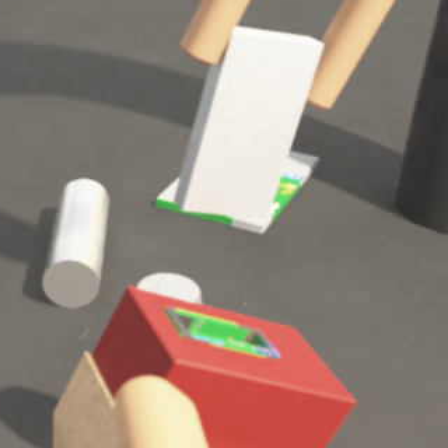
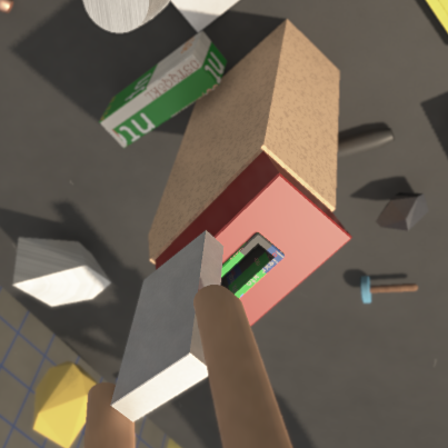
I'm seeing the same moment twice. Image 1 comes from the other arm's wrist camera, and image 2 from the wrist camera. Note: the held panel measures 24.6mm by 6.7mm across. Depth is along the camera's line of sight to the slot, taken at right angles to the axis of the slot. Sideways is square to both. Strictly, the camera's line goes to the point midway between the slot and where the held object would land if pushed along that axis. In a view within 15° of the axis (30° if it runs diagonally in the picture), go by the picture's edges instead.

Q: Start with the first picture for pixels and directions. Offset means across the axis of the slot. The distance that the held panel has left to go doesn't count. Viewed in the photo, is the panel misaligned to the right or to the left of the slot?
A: Left
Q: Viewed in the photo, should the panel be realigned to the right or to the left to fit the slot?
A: Right
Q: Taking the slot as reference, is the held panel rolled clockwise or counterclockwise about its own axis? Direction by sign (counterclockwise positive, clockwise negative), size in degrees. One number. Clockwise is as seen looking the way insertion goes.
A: -1
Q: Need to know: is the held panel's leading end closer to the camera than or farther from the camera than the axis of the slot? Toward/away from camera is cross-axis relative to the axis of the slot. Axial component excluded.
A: farther
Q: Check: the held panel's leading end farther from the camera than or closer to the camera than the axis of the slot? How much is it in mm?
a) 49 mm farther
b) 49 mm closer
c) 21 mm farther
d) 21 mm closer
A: c
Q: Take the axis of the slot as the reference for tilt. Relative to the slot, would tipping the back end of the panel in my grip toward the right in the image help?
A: Yes
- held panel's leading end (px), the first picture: (220, 209)
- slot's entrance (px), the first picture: (222, 331)
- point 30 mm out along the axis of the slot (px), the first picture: (282, 229)
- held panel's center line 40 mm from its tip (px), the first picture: (264, 61)
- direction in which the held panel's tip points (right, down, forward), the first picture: [-0.17, 0.88, 0.43]
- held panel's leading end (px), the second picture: (182, 263)
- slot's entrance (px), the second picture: (237, 277)
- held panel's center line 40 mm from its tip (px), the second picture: (163, 367)
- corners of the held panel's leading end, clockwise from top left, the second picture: (143, 279), (206, 229), (223, 245), (160, 293)
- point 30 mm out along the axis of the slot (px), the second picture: (255, 331)
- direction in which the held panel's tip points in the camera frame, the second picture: [0.20, -0.53, 0.83]
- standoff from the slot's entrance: 22 mm
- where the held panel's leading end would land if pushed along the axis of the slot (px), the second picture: (176, 229)
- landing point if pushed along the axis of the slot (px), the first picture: (182, 277)
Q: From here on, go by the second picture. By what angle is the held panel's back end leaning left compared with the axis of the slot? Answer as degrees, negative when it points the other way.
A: +12
